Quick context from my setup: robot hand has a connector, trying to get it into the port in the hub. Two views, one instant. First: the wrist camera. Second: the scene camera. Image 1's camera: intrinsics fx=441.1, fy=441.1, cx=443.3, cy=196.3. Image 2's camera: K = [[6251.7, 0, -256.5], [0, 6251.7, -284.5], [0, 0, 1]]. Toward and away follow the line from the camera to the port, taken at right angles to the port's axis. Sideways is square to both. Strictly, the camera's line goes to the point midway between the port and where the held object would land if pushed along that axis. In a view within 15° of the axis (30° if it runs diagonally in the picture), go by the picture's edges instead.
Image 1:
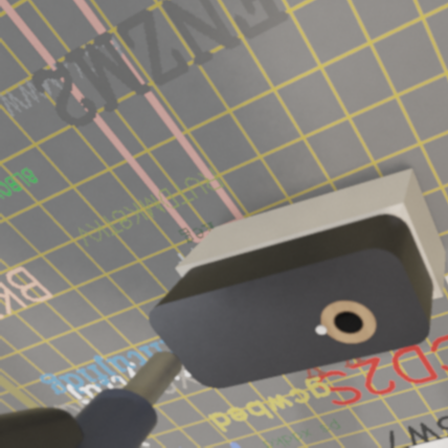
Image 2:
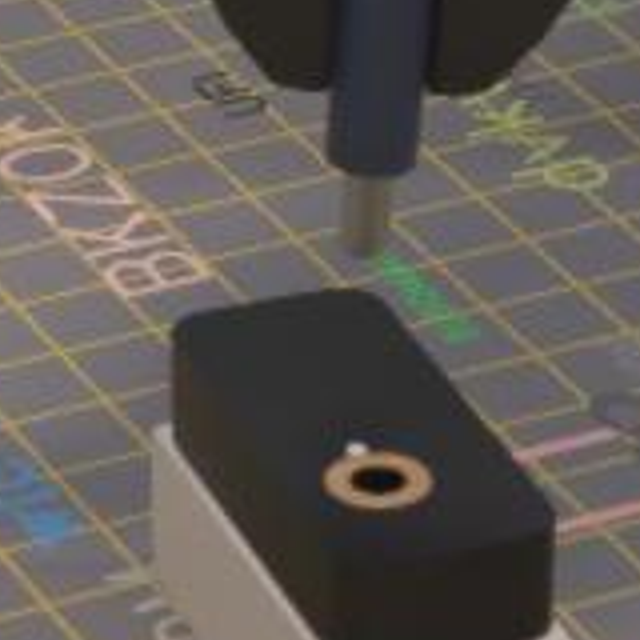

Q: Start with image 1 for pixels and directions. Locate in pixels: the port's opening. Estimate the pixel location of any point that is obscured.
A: (348, 322)
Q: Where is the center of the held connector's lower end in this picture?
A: (169, 360)
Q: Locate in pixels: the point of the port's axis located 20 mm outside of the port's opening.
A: (318, 413)
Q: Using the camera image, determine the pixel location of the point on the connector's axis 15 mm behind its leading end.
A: (105, 435)
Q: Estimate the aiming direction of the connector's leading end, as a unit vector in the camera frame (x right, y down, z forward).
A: [0.04, -0.39, 0.92]
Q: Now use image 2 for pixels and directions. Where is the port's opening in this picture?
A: (378, 480)
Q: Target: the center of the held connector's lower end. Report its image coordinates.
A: (362, 249)
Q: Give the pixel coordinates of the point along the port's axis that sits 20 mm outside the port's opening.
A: (379, 308)
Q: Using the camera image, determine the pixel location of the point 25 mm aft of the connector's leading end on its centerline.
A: (381, 36)
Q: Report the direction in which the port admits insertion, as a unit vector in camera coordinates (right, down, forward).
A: [0.03, 0.91, 0.40]
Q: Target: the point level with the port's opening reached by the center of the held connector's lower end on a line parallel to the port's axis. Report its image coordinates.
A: (361, 337)
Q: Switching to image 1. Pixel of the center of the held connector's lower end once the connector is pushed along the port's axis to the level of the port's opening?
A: (201, 318)
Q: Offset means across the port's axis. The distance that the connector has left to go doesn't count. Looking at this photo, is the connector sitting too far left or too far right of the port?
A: It's sitting too far left.
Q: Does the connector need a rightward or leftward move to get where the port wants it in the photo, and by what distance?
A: Rightward, 25.4 mm
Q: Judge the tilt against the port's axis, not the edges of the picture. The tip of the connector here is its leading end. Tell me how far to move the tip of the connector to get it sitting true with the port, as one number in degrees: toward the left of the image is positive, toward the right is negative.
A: 2.4°
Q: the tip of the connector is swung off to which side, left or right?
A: right
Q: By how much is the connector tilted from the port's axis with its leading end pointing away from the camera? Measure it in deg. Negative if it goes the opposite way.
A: 3.4
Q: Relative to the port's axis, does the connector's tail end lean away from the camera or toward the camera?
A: toward
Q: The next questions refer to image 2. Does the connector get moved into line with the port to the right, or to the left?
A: right
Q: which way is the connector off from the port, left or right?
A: left
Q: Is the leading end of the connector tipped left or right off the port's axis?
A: left
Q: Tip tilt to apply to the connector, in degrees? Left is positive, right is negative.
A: -4.1°
